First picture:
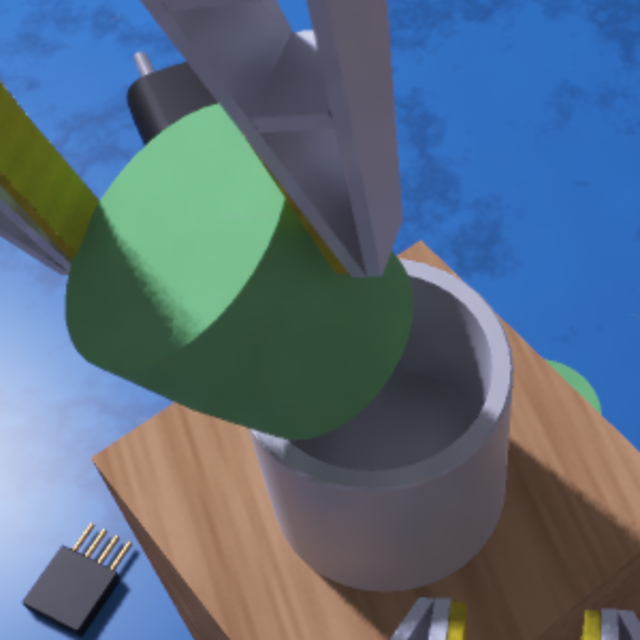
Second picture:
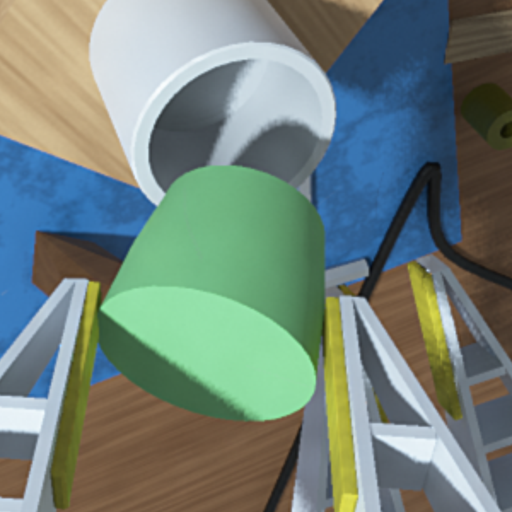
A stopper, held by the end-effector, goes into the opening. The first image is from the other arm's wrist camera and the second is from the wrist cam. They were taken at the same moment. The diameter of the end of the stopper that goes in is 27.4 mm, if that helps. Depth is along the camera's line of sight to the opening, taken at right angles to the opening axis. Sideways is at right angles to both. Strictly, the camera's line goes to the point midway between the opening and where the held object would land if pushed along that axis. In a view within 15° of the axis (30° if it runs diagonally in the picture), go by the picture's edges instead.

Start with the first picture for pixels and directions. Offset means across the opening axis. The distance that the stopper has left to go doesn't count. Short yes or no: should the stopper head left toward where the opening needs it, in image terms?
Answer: No
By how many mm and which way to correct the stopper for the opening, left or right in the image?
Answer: 5 mm right
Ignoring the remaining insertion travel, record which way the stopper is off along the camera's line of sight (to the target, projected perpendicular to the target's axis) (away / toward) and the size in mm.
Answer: Toward, 4 mm
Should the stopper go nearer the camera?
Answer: No
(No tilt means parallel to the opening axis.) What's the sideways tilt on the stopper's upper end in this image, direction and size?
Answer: Left, 33°
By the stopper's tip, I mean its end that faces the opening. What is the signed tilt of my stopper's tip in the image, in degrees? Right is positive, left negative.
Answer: 33°
